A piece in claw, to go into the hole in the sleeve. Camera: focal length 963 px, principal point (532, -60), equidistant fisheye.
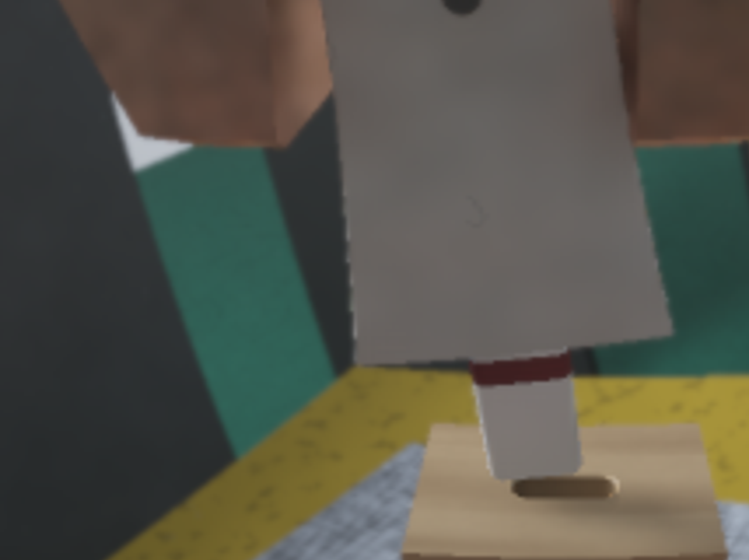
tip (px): (536, 469)
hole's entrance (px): (565, 486)
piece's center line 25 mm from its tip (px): (474, 47)
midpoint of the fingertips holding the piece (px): (463, 117)
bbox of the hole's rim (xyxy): [513, 475, 616, 497]
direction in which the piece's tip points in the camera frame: [0.11, 0.97, 0.21]
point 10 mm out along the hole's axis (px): (565, 337)
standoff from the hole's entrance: 1.8 mm
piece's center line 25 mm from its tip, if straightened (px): (532, 26)
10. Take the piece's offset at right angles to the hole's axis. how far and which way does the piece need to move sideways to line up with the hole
1.6 mm right
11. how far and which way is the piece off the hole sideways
1.6 mm left
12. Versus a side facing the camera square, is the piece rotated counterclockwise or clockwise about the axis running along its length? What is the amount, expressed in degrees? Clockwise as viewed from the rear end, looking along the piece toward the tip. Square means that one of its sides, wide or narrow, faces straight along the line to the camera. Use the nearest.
clockwise, 4°
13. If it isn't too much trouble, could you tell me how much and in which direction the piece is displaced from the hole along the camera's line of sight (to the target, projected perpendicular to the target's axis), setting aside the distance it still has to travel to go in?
0.8 mm toward the camera
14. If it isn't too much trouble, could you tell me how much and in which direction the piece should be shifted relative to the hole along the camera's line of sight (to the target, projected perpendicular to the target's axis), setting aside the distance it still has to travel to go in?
0.8 mm away from the camera
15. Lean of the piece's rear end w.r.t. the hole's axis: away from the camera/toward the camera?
toward
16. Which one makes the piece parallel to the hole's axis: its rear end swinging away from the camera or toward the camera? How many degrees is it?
away, 8°
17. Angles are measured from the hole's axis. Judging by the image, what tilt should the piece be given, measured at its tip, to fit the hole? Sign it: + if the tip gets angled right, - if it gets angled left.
-6°
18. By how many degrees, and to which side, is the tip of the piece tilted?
6° to the right
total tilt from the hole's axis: 10°
